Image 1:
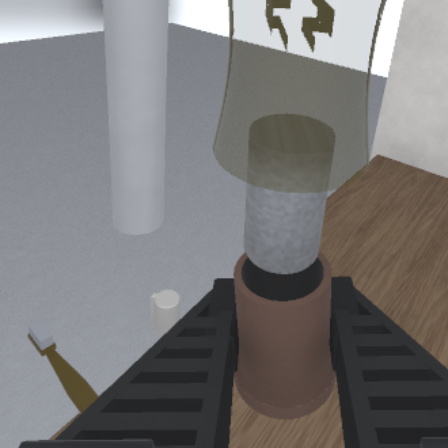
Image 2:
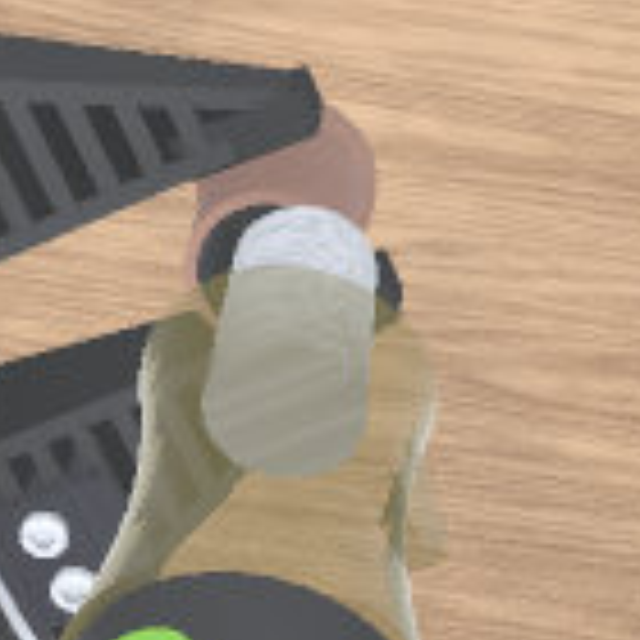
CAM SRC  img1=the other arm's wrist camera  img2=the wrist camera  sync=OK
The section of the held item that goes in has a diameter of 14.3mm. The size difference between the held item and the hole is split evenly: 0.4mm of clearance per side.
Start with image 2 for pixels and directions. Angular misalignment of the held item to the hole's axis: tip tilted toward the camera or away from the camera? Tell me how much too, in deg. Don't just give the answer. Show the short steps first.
If it were straight, the held item would be seen about 25° from end-on
It's seen about 31° from end-on
Its back end leans 31 - 25 = 6° away from the camera, so its tip points toward the camera
Final answer: toward, 6°

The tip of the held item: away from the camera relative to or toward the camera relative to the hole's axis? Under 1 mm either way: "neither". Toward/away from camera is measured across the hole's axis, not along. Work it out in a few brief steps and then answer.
Image 2: tip at (305, 265), hole at (270, 272)
Image 1: tip at (281, 247), hole at (282, 270)
Let g be the gap along the axis, d the offset away from image 2's camera, and s the offset to the right in image 2
s ≈ 3.4 mm
In image 2 it looks -1.3 mm out along the axis: 0.43 g + 0.9 d - 0.02 s = -1.3
In image 1 it looks 4.1 mm out along the axis: 0.75 g - 0.34 d + 0.56 s = 4.1
Solving: g = 1.9 mm, d = -2.3 mm
Final answer: toward
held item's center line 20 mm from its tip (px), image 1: (289, 157)
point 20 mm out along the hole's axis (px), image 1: (280, 175)
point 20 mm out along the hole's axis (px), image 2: (252, 365)
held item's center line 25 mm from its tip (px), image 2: (283, 413)
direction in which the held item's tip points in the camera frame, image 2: [0.12, -0.51, 0.85]
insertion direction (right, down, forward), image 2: [0.11, -0.41, 0.91]
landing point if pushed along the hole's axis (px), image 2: (306, 257)
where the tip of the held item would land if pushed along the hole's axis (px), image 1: (281, 255)
